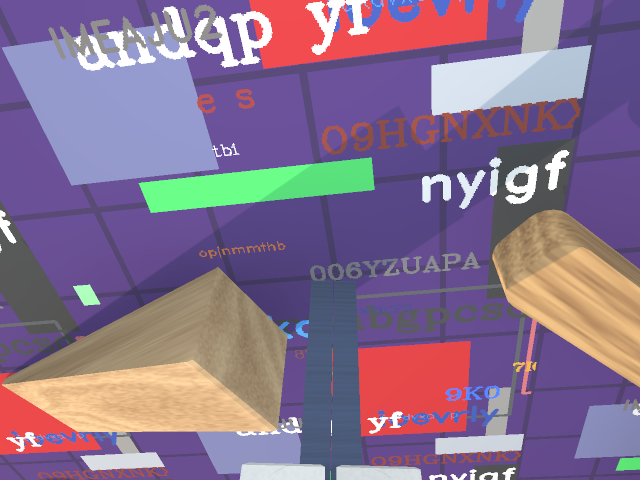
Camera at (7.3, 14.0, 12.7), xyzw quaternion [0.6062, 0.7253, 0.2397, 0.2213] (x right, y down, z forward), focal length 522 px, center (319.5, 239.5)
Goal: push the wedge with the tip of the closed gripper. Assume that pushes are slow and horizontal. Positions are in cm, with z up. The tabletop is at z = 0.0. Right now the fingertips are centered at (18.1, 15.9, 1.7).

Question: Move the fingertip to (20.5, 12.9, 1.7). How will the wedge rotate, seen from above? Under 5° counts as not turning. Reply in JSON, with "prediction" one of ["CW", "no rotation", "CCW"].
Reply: {"prediction": "no rotation"}

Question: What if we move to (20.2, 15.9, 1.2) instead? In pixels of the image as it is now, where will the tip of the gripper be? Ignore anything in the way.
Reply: (321, 335)

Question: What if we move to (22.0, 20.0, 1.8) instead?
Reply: (429, 399)

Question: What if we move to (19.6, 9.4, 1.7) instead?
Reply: (113, 306)

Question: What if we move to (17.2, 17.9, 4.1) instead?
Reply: (415, 355)
